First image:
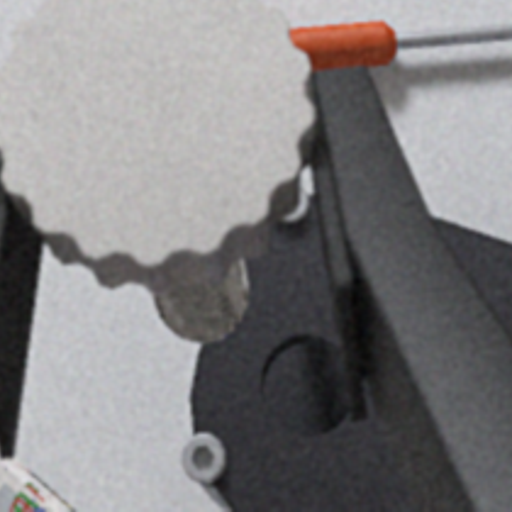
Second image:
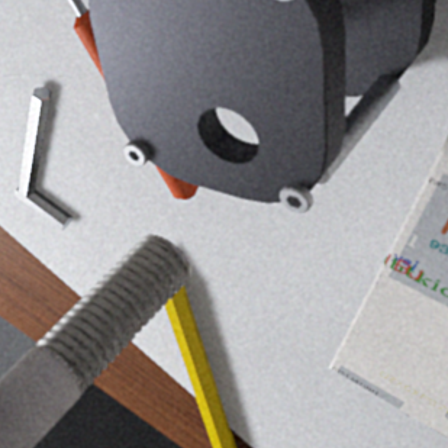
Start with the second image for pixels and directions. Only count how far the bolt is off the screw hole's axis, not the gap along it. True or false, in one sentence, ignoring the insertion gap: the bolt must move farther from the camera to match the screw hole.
False, it must not move farther from the camera.
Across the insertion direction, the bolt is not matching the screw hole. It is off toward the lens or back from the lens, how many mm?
Back from the lens, 12.9 mm.
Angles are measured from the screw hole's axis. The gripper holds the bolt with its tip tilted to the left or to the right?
The tip is tilted to the right.
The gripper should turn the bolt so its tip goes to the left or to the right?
So the tip goes to the left.
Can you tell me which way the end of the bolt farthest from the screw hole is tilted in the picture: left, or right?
Left
